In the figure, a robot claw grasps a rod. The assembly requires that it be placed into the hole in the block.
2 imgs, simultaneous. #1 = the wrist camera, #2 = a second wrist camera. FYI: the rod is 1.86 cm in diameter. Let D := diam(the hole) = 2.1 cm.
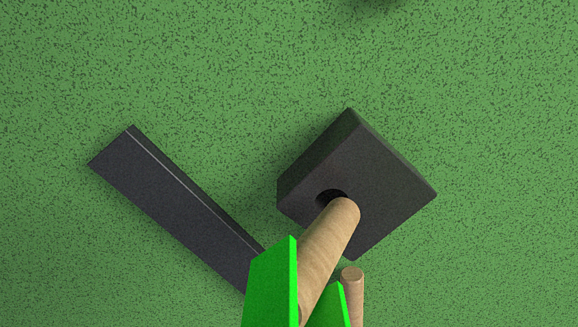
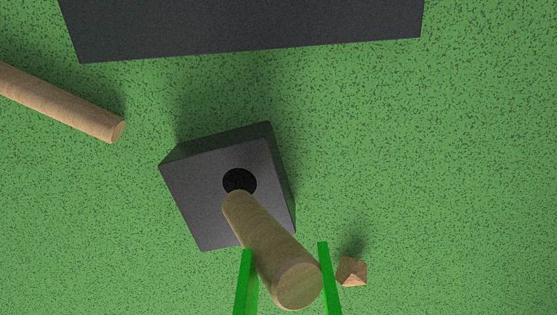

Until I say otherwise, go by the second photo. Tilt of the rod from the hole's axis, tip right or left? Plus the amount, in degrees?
18° left

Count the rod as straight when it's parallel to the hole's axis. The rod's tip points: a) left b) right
a

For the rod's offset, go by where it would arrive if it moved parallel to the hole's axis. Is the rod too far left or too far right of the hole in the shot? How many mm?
Right, 2.5 mm

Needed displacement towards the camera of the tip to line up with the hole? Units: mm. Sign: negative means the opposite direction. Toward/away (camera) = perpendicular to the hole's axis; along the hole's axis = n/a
5.1

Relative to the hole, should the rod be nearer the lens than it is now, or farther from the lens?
Nearer

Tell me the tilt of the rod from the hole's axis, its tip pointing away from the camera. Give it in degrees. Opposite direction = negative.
21

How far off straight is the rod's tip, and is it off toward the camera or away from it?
21°, away from the camera
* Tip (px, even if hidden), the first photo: [343, 212]
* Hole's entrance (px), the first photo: [331, 203]
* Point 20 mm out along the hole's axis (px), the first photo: [336, 224]
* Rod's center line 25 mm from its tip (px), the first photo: [330, 231]
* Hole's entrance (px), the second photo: [239, 183]
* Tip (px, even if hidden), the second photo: [237, 204]
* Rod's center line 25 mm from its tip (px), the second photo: [249, 220]
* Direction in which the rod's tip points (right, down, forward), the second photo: [-0.36, -0.18, 0.92]
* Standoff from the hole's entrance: 14.5 mm
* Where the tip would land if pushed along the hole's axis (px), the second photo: [241, 191]
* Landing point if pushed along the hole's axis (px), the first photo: [339, 198]

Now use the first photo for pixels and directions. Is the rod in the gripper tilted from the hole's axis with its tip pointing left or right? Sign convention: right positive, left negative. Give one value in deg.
20

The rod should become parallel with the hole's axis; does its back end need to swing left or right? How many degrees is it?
20° right
